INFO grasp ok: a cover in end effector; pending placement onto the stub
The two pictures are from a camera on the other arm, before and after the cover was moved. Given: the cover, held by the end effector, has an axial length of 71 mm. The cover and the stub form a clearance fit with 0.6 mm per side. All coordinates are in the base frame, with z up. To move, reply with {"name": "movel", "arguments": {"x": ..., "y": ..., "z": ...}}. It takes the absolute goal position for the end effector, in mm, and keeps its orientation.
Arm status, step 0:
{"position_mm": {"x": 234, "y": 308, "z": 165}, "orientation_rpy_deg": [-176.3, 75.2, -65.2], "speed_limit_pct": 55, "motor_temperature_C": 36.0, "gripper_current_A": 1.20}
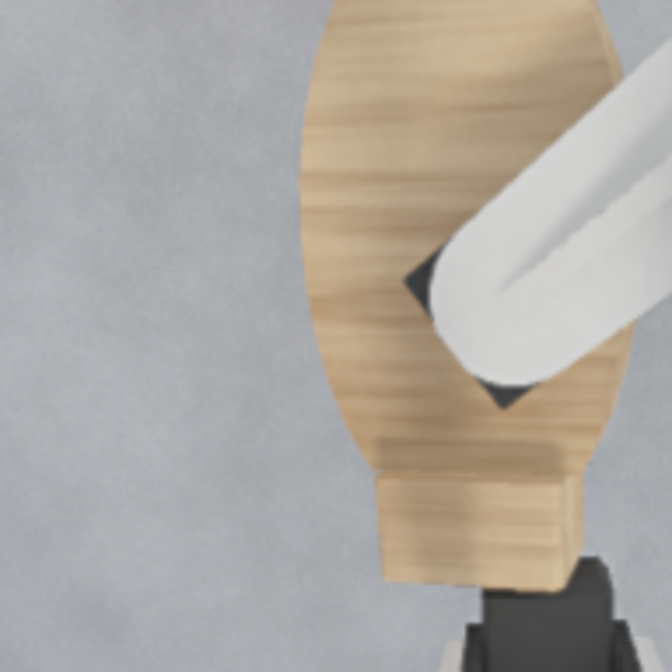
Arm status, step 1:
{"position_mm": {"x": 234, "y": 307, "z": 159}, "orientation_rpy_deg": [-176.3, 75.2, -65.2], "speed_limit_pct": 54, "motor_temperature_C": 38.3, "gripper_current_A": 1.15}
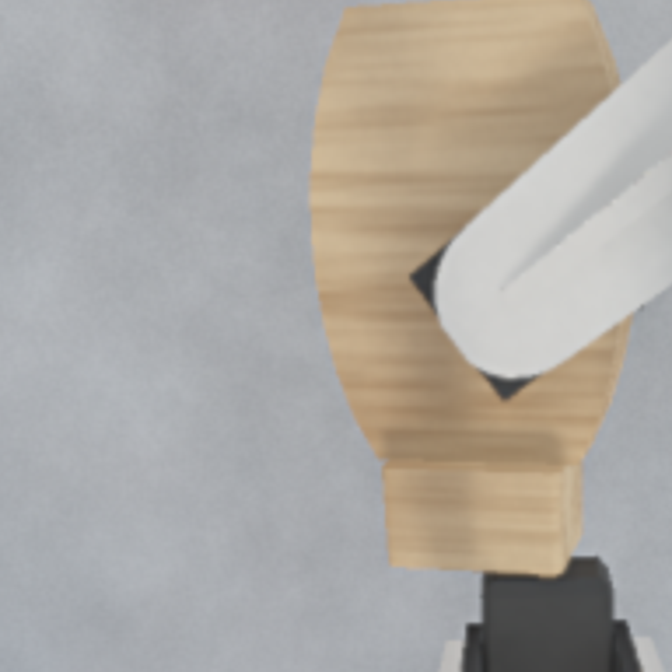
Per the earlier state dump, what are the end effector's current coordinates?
{"x": 234, "y": 307, "z": 159}
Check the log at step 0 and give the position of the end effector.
{"x": 234, "y": 308, "z": 165}
